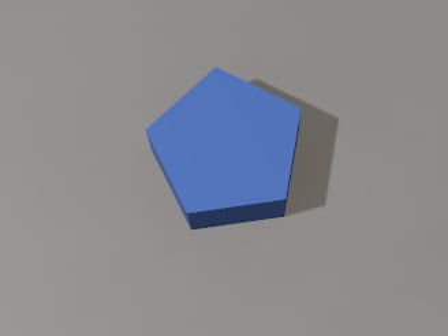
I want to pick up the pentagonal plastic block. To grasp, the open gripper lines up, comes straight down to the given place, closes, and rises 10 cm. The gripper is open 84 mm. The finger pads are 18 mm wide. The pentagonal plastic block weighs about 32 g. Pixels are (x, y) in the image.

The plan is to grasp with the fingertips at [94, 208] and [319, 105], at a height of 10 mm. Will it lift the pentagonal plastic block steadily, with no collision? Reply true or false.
true
